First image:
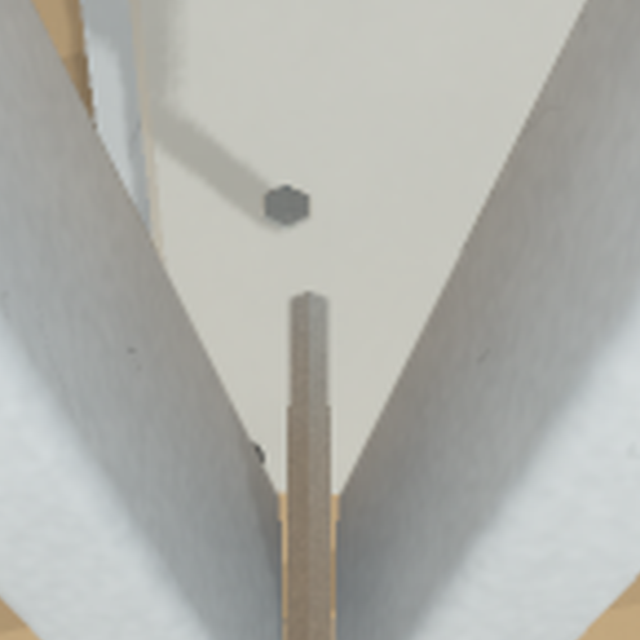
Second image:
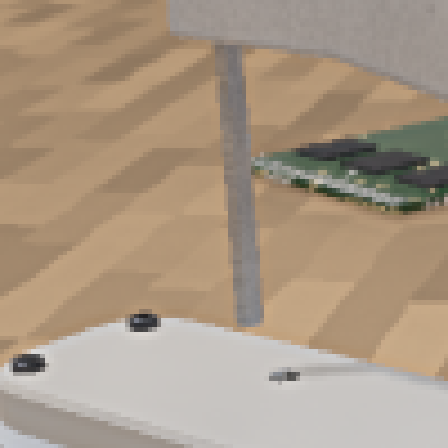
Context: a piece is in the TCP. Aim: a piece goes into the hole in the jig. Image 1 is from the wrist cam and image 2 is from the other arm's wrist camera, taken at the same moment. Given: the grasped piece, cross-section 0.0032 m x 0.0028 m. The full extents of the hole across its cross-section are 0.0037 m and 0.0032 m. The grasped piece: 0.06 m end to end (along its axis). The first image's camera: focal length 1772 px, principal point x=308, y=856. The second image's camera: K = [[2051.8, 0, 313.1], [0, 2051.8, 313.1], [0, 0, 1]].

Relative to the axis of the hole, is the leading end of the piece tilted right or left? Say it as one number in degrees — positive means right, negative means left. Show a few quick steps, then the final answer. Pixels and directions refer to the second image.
Leading end at x=250, y=323
20 mm back along its center line: x=236, y=147
If it were straight, that would be at x=241, y=146
The difference has a component of 4.6 px left
At about 9.33 px/mm, that's 4.6 / 9.33 = 0.5 mm
Its tail end leans asin(0.5 / 20) = 1° that way, so its leading end points right
=> 1
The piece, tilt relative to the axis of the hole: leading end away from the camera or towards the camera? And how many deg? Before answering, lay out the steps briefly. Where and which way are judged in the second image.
Leading end at x=250, y=323
20 mm back along its center line: x=236, y=147
If it were straight, that would be at x=241, y=146
The difference has a component of 1.2 px towards the camera
At about 2.12 px/mm, that's 1.2 / 2.12 = 0.6 mm
Its tail end leans asin(0.6 / 20) = 2° that way, so its leading end points away from the camera
=> away, 2°
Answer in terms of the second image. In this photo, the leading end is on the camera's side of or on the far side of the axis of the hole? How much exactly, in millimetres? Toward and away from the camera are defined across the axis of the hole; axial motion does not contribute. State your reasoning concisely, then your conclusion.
The second image: leading end at x=250, y=323, hole at x=283, y=375
The first image: leading end at x=308, y=305, hole at x=286, y=207
Let g be the gap along the axis, d the offset away from the second image's camera, and s the offset to the right in the second image
s ≈ -3.4 mm
In the second image it looks 6.0 mm out along the axis: 0.94 g + 0.33 d = 6.0
In the first image it looks 1.9 mm across the axis (right is positive): -0.69 d - 0.72 s = 1.9
Solving: g = 6.1 mm, d = 0.8 mm
=> far side, 0.8 mm
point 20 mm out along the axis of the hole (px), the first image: x=273, y=432
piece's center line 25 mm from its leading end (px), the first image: x=308, y=602
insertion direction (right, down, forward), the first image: [0.04, -0.89, 0.46]
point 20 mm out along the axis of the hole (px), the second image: x=275, y=201
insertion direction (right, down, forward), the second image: [0.04, 0.95, 0.31]
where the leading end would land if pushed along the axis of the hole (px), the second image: x=253, y=375
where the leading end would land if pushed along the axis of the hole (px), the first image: x=312, y=240
